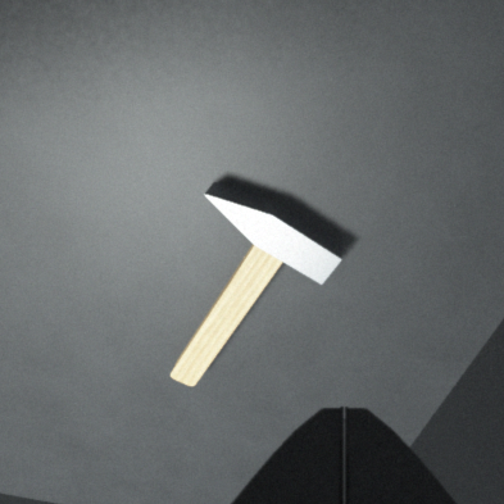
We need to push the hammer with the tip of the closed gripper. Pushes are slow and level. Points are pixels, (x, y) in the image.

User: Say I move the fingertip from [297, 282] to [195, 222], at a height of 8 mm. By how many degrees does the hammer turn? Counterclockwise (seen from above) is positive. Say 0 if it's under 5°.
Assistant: -63
